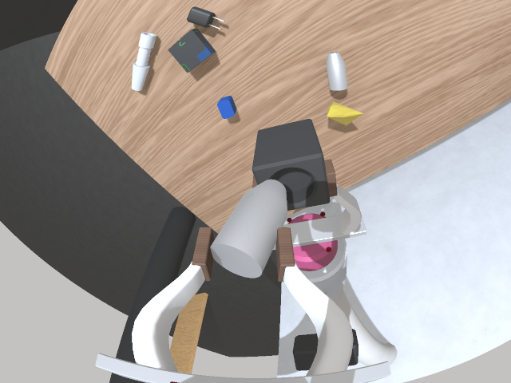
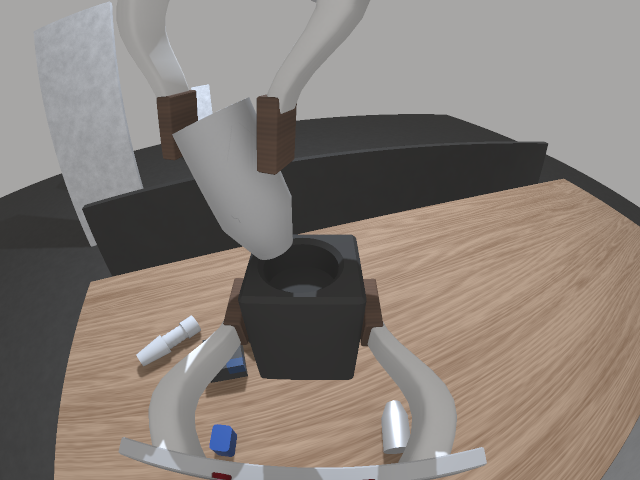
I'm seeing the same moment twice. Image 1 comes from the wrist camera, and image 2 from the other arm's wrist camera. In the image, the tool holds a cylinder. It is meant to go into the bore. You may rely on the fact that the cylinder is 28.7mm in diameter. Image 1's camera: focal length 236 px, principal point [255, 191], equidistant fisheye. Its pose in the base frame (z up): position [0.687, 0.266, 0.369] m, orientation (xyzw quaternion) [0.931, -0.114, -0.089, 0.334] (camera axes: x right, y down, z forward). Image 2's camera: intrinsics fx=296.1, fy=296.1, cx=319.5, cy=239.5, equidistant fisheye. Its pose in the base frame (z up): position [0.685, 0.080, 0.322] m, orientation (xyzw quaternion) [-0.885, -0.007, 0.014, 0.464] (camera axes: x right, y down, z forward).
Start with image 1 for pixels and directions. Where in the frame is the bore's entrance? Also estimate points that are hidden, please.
[292, 188]
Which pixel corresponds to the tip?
[274, 189]
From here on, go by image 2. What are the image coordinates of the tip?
[274, 246]
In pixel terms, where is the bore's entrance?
[300, 262]
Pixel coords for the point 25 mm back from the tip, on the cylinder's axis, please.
[247, 192]
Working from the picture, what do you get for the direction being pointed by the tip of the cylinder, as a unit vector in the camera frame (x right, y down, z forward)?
[0.33, 0.79, 0.51]
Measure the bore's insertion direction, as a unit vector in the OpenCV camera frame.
[0.00, 0.82, 0.57]
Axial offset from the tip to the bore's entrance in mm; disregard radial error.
4 mm
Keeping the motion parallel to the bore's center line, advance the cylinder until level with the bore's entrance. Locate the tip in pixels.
[275, 254]
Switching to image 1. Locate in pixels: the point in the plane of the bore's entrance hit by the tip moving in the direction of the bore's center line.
[274, 185]
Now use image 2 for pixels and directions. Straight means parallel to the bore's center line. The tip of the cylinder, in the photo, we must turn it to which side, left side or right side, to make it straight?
left
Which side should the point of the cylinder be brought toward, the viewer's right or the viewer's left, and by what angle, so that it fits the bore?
The viewer's left, 19°
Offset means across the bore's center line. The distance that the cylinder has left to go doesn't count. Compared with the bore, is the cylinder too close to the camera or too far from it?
Too far
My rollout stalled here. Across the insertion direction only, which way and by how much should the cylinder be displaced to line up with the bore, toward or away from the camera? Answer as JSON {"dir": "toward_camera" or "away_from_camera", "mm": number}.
{"dir": "toward_camera", "mm": 7}
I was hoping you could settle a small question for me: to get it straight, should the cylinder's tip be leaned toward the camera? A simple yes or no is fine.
No
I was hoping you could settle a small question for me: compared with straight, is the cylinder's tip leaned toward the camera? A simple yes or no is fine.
Yes
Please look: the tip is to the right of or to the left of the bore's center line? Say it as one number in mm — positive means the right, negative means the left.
-10
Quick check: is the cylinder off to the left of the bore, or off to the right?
It's off to the left.
